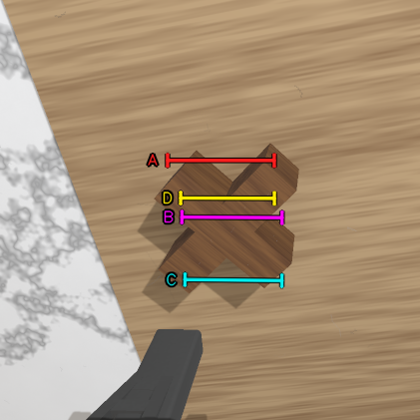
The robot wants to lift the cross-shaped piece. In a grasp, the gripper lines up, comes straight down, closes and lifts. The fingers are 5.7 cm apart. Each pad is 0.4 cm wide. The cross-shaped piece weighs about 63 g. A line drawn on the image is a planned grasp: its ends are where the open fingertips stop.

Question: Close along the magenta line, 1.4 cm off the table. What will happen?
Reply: It's held firmly, and lifts cleanly.
